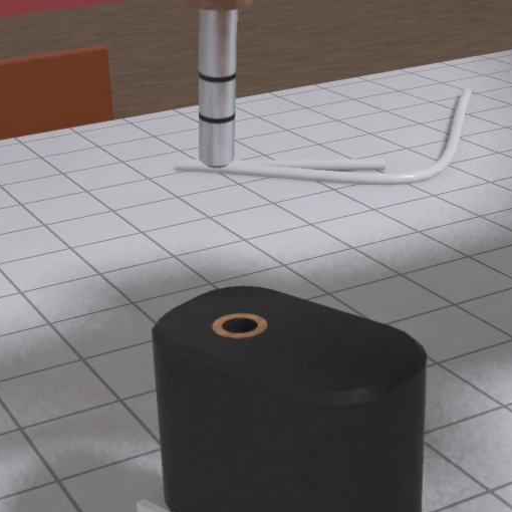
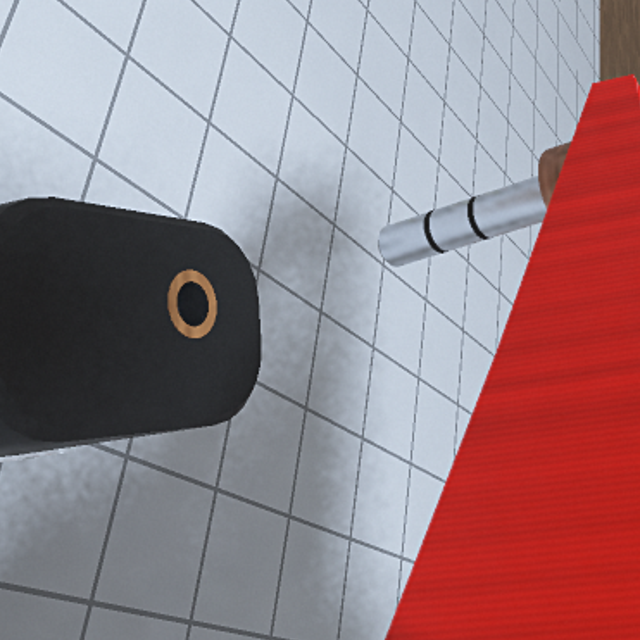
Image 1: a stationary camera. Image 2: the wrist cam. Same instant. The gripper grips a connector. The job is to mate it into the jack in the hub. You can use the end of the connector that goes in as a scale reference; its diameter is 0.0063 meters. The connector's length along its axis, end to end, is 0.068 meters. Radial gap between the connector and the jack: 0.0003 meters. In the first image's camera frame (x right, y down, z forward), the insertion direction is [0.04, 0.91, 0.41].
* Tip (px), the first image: [216, 162]
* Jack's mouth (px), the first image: [239, 325]
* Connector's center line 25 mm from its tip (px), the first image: [218, 27]
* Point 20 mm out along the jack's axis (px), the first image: [235, 228]
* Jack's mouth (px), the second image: [192, 303]
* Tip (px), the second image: [387, 247]
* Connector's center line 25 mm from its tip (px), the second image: [531, 201]
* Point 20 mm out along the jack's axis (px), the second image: [305, 282]
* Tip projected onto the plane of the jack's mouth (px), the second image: [197, 284]
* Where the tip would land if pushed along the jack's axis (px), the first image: [224, 329]
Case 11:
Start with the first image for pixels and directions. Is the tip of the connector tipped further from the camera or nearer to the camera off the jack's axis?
Further
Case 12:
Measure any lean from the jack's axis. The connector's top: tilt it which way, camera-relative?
Away from the camera.
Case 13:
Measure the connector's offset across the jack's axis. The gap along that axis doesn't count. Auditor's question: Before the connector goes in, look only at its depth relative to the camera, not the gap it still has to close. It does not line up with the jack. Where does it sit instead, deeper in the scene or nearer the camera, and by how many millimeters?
Nearer the camera, 1.5 mm
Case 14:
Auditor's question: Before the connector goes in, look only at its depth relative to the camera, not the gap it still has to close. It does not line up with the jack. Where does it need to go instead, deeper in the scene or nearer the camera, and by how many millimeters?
Deeper in the scene, 1.5 mm
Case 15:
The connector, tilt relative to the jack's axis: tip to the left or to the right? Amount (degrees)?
Left, 3.2 degrees
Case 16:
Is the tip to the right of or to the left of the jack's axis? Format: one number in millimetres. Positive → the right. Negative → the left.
-3.0
